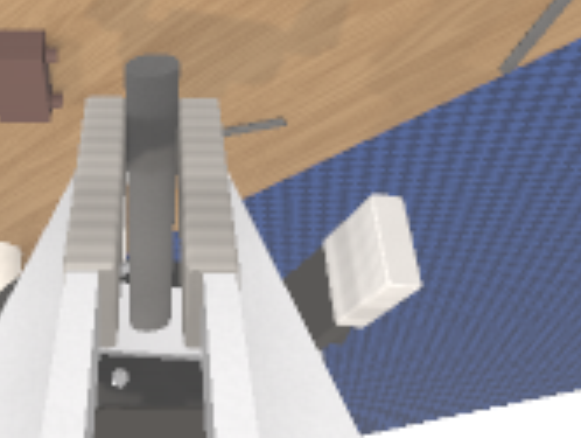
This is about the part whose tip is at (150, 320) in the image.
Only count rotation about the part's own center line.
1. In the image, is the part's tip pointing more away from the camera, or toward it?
away
